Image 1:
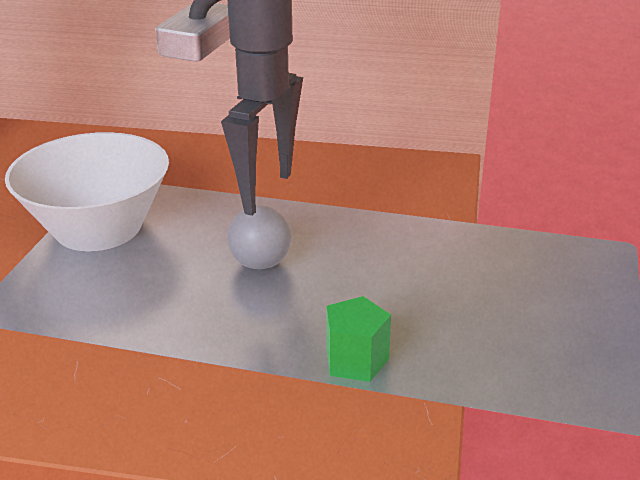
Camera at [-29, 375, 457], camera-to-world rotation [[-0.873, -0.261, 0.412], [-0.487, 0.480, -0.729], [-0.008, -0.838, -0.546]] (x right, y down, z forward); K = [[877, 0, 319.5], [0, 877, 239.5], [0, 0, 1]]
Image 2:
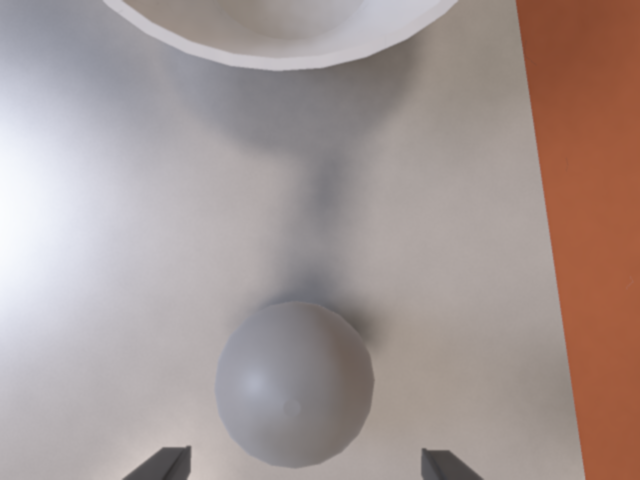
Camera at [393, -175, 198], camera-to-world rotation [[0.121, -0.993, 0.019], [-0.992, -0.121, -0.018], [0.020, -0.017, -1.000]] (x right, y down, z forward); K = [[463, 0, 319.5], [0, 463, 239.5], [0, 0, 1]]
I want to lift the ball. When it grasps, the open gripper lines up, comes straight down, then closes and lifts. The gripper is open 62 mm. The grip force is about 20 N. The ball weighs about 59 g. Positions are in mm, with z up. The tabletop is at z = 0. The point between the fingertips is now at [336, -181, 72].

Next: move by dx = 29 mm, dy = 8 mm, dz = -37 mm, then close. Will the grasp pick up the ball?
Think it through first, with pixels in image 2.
Open fingertips: [206, 323] and [383, 326]
Their height above the table: 36 mm
Way in: clear.
The fingers overlap it by 16 mm from their tips.
They meet a corner or a slope.
That's too steep for friction to hold.
Answer: No.

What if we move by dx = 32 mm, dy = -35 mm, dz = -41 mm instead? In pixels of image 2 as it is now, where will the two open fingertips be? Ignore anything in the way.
[328, 328] and [499, 331]

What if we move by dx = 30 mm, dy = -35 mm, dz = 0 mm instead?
[333, 362] and [559, 365]

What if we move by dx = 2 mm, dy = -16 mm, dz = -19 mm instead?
[260, 428] and [459, 431]

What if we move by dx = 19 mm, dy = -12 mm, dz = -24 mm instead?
[254, 368] and [445, 371]

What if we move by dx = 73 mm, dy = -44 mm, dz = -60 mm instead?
[361, 221] and [514, 224]

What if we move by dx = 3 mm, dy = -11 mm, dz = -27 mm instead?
[247, 415] and [435, 417]

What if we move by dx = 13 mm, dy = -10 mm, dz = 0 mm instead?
[232, 413] and [461, 416]
